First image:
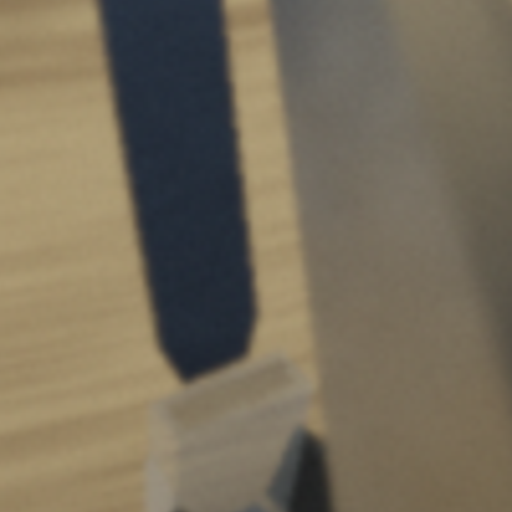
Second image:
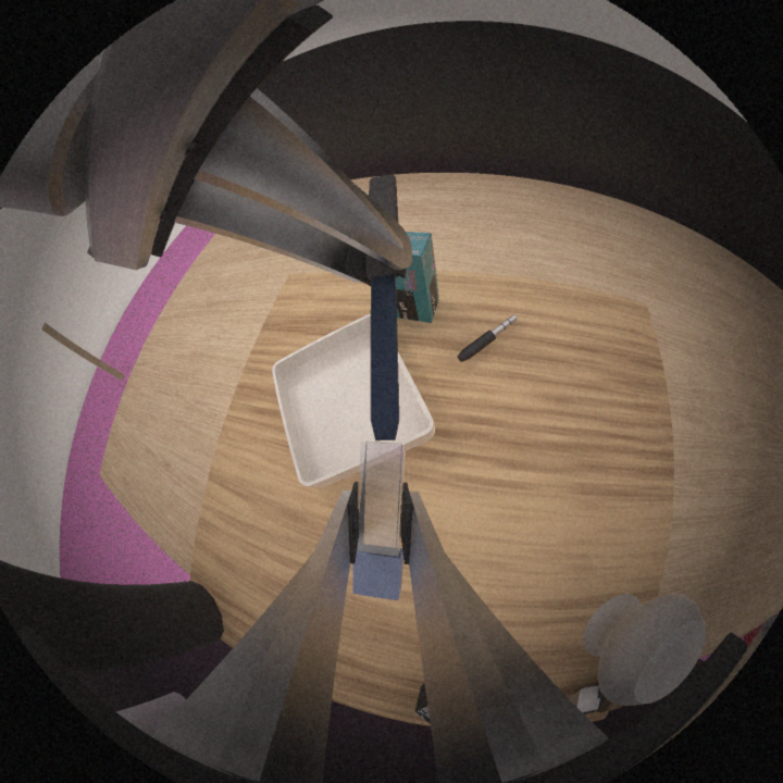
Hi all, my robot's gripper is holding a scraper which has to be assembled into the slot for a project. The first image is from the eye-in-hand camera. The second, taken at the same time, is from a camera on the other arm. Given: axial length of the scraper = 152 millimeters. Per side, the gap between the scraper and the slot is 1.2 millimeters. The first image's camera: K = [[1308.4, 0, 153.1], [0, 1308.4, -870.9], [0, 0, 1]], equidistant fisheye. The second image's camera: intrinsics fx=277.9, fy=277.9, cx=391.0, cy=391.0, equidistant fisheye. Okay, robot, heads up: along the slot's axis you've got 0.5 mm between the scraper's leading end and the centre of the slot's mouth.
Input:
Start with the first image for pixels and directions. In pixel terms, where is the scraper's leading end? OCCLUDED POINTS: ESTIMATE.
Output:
(215, 371)

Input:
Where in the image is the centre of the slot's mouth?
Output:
(232, 394)

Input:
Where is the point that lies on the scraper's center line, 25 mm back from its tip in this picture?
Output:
(194, 235)

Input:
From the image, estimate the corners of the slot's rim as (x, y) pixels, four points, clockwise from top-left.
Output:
(165, 406), (278, 359), (297, 380), (183, 429)

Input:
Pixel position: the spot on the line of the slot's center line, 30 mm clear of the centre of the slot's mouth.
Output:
(248, 237)

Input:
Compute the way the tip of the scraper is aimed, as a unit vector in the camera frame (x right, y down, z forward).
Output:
[0.10, 0.99, -0.01]

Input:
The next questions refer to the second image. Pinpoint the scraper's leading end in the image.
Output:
(385, 440)

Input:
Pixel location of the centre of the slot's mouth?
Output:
(383, 442)

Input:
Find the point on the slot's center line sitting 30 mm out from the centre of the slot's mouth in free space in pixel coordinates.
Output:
(387, 363)

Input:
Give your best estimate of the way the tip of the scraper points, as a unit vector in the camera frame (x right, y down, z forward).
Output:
[0.02, 0.98, -0.20]

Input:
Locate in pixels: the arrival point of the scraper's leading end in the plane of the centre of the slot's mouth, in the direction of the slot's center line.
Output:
(385, 441)

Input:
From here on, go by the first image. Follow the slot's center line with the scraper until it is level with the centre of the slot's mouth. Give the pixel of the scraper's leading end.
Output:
(214, 373)

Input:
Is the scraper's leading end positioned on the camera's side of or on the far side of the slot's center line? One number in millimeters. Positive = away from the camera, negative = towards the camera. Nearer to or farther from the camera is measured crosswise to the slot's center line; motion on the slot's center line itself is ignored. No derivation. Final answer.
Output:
+2.8

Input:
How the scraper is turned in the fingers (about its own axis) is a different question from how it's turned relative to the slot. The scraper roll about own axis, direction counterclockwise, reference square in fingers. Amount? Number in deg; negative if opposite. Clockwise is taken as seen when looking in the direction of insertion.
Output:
+26

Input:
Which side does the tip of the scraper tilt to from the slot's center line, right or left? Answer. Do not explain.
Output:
right

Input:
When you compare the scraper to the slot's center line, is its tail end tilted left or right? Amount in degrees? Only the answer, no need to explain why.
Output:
7° left

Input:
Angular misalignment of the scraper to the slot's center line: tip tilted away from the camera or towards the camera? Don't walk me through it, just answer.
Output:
towards

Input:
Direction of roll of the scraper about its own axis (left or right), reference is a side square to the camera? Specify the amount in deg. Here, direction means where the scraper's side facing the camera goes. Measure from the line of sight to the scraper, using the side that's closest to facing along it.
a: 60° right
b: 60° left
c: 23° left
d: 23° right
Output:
d

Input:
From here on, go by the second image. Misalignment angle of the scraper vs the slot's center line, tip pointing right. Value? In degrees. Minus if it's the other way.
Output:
+4
